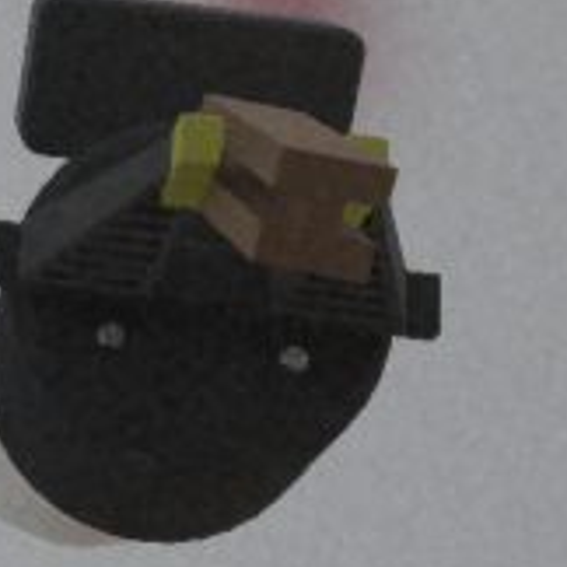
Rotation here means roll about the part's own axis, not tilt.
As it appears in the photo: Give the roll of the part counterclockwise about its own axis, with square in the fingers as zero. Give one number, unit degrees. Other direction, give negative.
-5
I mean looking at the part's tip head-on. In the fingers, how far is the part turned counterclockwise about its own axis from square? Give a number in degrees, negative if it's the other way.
-5
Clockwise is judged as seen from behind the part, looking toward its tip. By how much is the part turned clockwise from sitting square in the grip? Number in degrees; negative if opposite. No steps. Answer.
-5
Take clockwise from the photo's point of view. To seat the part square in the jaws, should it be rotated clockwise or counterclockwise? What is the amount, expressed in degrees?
5° counterclockwise
